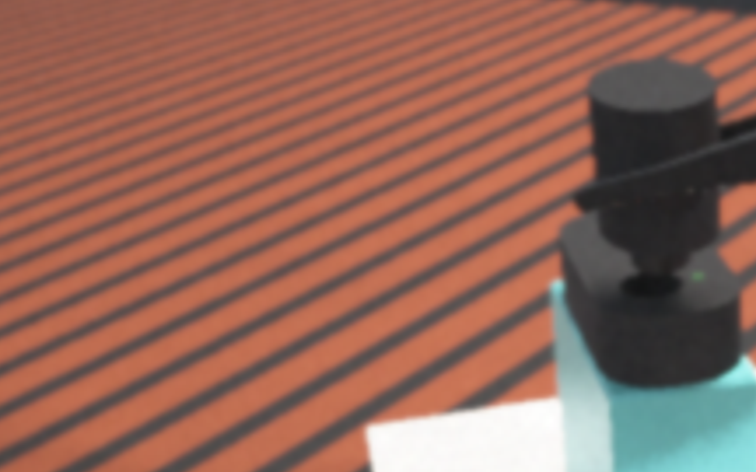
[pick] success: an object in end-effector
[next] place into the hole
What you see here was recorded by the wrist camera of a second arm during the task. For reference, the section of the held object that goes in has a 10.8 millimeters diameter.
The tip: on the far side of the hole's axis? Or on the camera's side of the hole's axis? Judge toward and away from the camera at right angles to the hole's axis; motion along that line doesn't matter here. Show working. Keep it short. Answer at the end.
Tip at (661, 262), hole at (651, 284)
Gap along the axis ≈ 7.2 mm
Pushed straight in, it lands at (662, 299)
Its miss has a component of 15.0 px towards the camera
Scale that way ≈ 2.19 px/mm
Offset = 15.0 / 2.19 = 6.8 mm
Answer: camera's side
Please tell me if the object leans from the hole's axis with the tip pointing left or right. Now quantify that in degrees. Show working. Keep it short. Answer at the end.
Tip at (661, 262)
30 mm back along its center line: (652, 100)
If it were straight, that would be at (655, 98)
The difference has a component of 3.5 px left
At about 5.91 px/mm, that's 3.5 / 5.91 = 0.6 mm
Its back end leans asin(0.6 / 30) = 1° that way, so its tip points right
Answer: 1° right
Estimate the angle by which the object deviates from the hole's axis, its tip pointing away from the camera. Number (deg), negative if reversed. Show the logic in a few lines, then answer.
If it were straight, the object would be seen about 67° from end-on
It's seen about 65° from end-on
Its back end leans 67 - 65 = 2° towards the camera, so its tip points away from the camera
Answer: 2
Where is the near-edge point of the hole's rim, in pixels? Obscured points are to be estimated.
(651, 297)
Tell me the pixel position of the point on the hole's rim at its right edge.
(684, 283)
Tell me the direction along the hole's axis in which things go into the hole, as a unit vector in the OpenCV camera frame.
[0.07, 0.87, 0.48]
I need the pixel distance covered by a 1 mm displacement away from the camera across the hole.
2.1
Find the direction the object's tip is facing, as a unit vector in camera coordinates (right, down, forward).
[0.09, 0.86, 0.51]
